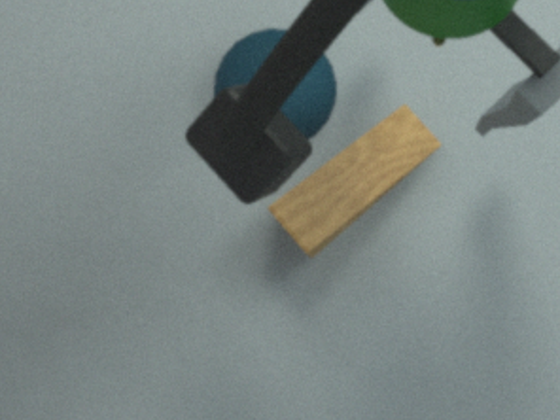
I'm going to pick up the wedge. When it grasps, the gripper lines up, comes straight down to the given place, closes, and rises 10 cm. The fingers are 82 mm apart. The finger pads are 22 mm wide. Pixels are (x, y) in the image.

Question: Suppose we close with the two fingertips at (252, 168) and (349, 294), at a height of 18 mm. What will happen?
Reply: It's held firmly, and lifts cleanly.
